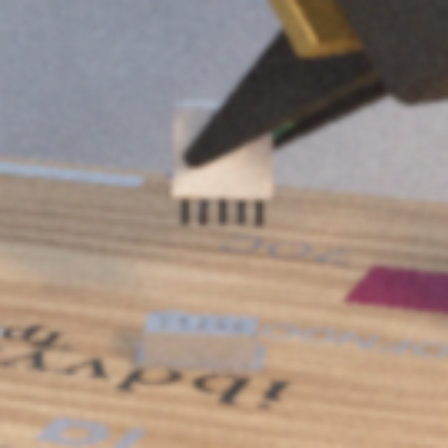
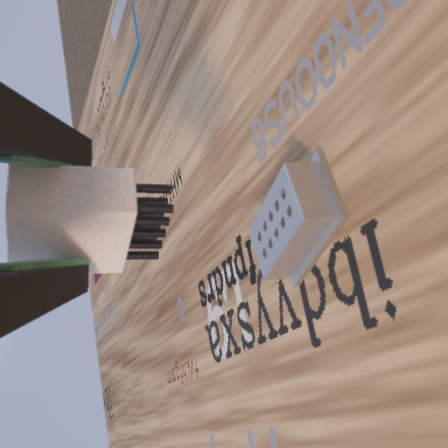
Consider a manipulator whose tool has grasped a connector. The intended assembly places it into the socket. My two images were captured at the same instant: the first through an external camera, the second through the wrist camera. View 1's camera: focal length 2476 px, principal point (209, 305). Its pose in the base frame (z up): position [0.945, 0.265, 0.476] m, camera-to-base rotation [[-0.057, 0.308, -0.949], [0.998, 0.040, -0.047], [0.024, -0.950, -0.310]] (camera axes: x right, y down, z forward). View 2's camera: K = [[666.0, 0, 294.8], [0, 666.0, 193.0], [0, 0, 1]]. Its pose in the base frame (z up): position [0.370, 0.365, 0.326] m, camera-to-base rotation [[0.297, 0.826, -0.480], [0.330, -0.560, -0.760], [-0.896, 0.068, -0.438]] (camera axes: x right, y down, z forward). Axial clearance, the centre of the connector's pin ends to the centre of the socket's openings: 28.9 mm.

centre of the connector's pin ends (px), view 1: (222, 224)
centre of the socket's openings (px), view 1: (201, 323)
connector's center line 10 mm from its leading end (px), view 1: (222, 187)
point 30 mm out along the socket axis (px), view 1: (204, 219)
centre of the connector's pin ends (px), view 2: (164, 223)
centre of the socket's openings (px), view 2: (272, 224)
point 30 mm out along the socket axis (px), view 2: (155, 235)
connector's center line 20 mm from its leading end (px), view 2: (72, 222)
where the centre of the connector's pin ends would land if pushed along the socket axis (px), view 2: (278, 213)
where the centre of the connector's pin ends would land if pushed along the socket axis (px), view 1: (219, 323)

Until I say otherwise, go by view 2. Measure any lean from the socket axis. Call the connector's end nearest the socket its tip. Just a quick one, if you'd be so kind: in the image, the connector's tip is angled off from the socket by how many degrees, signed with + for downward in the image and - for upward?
+6°

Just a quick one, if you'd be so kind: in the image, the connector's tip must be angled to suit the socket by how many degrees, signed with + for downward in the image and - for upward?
-6°

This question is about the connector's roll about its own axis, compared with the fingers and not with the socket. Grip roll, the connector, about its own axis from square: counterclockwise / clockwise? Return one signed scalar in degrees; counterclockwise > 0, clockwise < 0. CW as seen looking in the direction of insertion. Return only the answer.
32

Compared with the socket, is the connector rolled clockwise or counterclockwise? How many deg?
0 deg

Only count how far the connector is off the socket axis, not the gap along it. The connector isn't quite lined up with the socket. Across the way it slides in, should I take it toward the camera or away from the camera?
away

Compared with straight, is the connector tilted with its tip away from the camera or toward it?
It's tilted with its tip toward the camera.

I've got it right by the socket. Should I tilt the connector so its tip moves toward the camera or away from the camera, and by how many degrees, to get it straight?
Tip away from the camera, 5°
